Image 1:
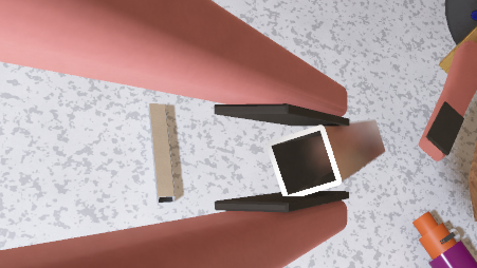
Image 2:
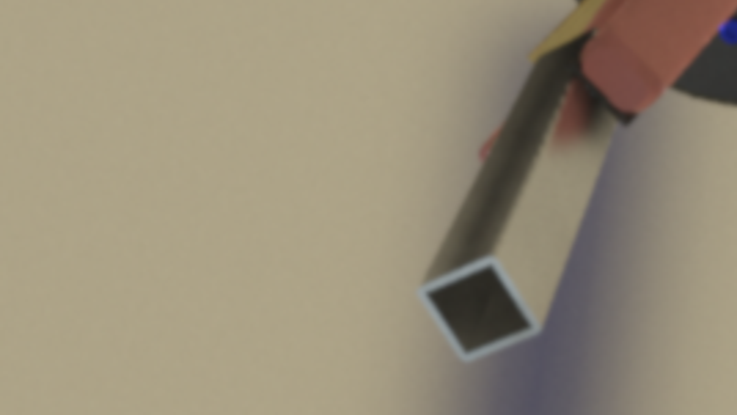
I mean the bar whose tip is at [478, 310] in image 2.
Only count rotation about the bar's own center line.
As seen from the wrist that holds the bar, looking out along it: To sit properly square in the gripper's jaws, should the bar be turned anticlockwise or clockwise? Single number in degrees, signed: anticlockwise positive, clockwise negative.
-17

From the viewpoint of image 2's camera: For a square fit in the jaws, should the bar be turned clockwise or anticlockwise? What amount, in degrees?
Anticlockwise, 17°

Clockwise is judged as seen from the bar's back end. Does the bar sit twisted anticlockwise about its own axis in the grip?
Yes
